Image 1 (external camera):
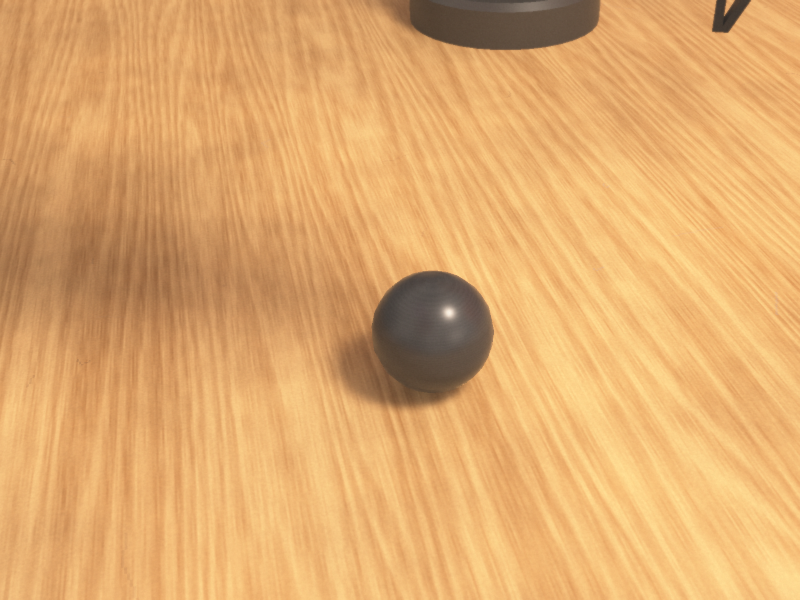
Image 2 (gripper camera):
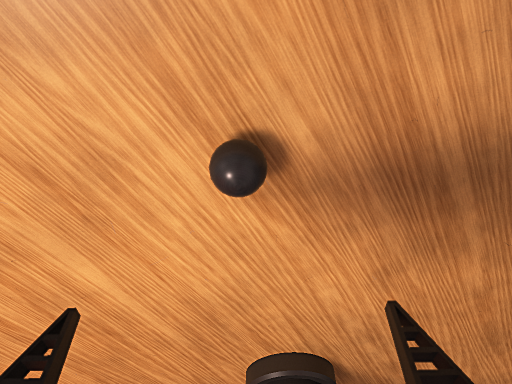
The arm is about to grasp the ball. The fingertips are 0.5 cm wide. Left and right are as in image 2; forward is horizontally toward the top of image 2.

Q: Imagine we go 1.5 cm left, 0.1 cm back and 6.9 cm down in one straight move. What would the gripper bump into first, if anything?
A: Nothing
